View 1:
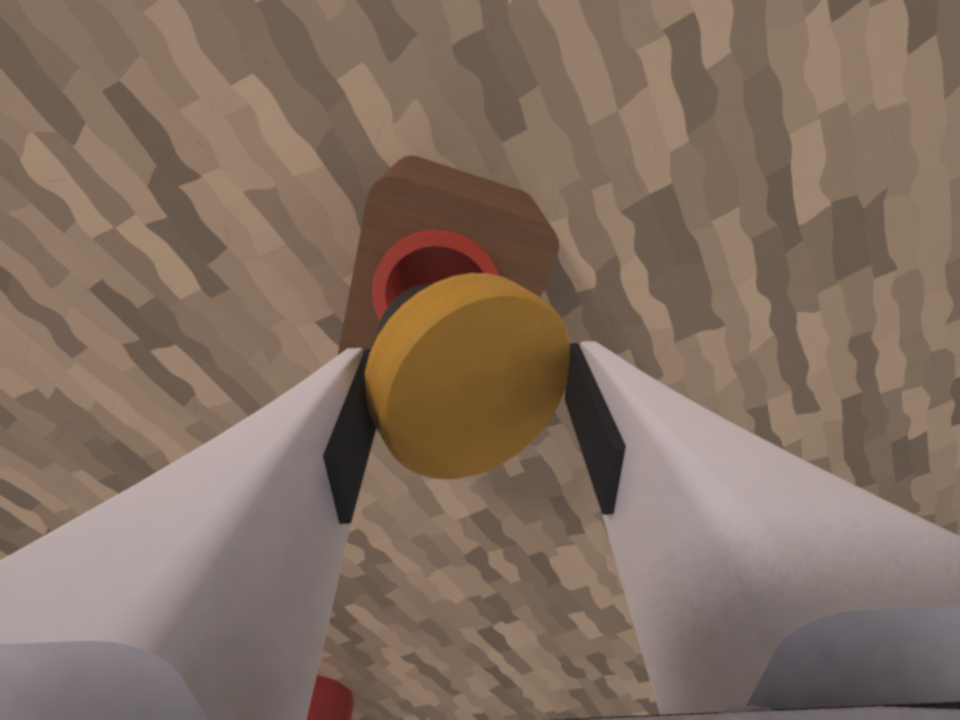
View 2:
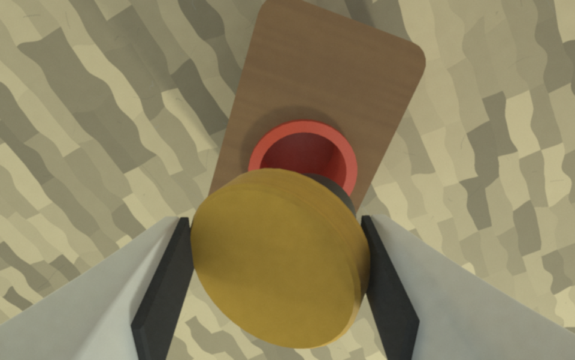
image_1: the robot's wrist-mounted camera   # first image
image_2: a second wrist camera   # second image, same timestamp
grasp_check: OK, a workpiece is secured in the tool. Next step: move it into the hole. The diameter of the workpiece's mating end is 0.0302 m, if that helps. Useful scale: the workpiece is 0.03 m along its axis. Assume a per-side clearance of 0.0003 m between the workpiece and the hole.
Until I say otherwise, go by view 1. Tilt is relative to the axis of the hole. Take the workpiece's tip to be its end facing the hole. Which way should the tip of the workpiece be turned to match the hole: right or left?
Right
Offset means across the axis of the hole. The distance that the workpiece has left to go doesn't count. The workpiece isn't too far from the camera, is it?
No, it isn't.
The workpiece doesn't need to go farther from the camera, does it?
Yes, it does.
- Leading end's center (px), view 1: [426, 332]
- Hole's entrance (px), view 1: [437, 297]
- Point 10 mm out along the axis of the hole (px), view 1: [436, 311]
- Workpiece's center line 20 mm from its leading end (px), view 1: [463, 370]
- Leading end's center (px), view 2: [313, 213]
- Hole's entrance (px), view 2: [302, 174]
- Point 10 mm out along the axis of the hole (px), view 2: [305, 187]
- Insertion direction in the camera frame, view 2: [-0.02, -0.42, 0.91]
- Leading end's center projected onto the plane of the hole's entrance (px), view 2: [306, 177]
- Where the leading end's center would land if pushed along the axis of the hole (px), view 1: [433, 293]
